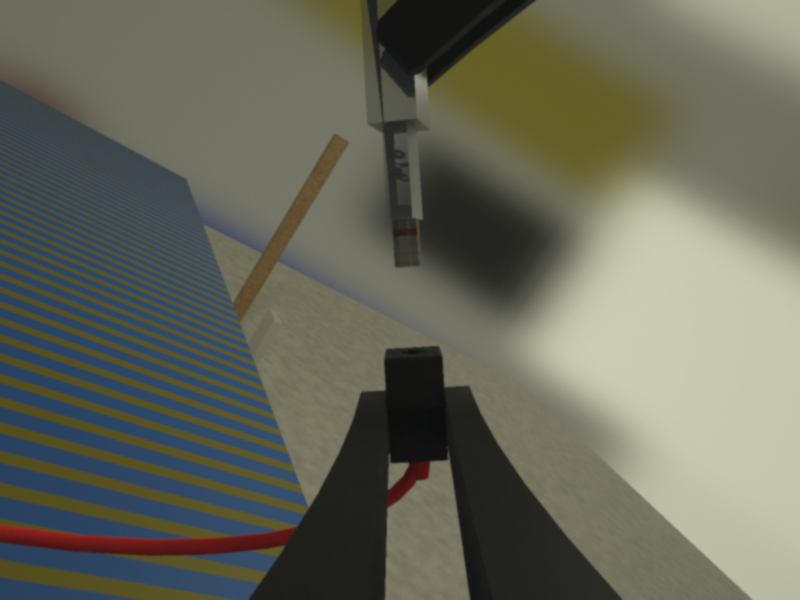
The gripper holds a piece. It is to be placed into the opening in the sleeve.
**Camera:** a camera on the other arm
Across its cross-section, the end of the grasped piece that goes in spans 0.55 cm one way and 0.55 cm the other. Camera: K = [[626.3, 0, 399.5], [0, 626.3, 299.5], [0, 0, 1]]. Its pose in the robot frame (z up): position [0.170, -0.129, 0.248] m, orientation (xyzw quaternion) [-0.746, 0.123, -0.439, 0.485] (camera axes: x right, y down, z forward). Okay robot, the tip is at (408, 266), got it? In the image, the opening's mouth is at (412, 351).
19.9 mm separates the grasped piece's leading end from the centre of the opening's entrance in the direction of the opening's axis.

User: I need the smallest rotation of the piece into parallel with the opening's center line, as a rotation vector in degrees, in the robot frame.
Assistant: [1, -1, 1]

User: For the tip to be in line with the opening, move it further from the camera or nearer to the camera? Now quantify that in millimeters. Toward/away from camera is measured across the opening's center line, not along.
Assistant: further, 3.1 mm

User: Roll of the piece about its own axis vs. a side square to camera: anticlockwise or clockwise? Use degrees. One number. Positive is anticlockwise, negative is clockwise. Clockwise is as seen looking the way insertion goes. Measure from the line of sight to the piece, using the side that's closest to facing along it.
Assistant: -13

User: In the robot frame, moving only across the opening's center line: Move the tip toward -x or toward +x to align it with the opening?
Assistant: +x

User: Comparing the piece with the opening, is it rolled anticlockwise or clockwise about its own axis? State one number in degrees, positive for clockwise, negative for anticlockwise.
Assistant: 13

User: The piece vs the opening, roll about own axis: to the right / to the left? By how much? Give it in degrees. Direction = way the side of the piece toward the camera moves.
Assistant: left, 13 degrees

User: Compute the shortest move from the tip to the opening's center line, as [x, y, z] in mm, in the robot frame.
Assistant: [2.3, 2.0, -0.2]

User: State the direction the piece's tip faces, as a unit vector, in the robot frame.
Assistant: [0.33, -0.49, -0.81]

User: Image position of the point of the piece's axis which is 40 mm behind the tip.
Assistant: (397, 83)

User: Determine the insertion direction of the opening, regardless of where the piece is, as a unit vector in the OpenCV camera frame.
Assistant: [0.06, 0.99, 0.10]

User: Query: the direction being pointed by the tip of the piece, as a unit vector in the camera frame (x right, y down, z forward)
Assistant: [0.06, 1.00, 0.07]

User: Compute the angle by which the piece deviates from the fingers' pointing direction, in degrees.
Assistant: 51 degrees

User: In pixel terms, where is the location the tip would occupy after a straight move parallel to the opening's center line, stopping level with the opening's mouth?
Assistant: (413, 354)
